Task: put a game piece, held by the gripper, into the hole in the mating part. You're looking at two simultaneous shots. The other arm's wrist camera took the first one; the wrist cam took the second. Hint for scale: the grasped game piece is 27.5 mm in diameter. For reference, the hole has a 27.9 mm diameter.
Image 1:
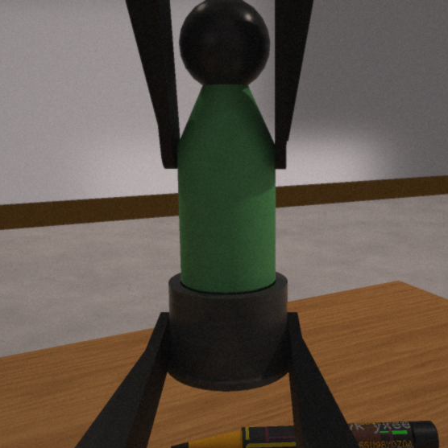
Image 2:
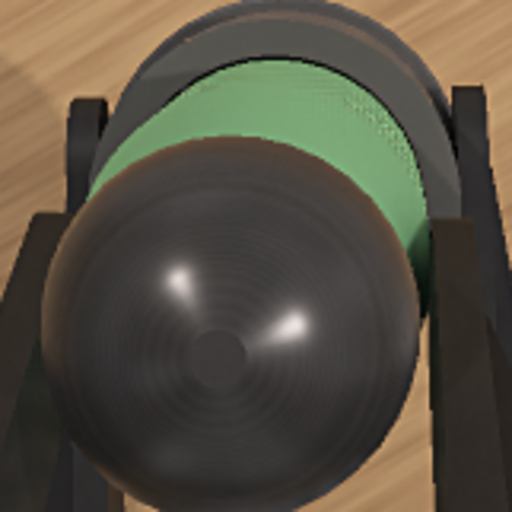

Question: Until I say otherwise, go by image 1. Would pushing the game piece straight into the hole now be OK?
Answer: Yes. It's lined up and straight, so slide it straight in.
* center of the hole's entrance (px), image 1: (228, 280)
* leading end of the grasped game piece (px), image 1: (228, 279)
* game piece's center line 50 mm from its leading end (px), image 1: (225, 105)
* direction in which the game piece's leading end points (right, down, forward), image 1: [0.01, 0.98, 0.20]
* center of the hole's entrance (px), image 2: (274, 206)
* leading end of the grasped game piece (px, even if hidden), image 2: (275, 209)
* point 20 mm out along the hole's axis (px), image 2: (265, 233)
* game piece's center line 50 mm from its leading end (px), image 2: (244, 289)
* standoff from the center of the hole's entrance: 0.02 cm
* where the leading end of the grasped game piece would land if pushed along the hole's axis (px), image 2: (275, 208)
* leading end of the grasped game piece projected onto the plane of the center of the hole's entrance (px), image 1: (228, 280)
